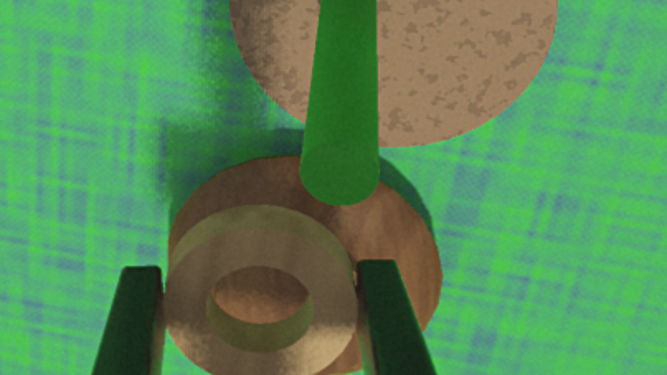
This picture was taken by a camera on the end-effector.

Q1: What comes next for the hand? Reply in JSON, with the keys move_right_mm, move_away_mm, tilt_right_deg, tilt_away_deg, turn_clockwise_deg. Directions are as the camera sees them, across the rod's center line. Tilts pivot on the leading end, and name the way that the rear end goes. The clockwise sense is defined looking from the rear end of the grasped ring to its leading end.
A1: {"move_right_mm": 9.6, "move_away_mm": -9.3, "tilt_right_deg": -6, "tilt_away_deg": 4, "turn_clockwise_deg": 0}
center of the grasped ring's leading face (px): (260, 282)
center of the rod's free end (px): (339, 173)
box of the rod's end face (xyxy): [300, 140, 379, 205]
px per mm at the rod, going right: 6.8
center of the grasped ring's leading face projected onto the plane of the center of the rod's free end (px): (271, 213)
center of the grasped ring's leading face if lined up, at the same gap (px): (335, 240)
